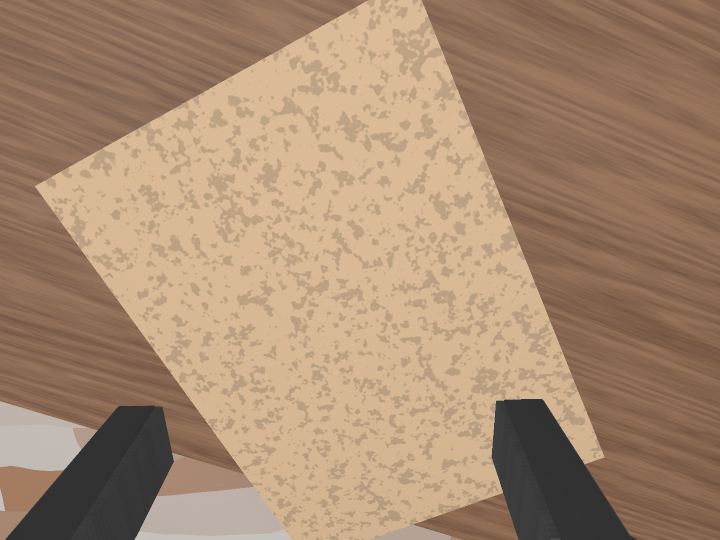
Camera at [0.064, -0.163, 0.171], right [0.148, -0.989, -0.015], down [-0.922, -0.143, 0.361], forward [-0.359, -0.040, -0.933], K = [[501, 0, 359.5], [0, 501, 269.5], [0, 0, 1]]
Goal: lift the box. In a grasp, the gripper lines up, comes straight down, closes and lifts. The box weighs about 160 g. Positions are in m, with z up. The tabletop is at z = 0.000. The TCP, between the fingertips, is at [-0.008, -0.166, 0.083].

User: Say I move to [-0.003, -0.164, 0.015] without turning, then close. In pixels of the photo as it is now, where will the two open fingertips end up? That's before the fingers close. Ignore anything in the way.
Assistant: [237, 289] and [443, 284]

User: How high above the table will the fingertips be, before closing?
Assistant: 0.015 m

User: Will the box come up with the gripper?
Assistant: No.
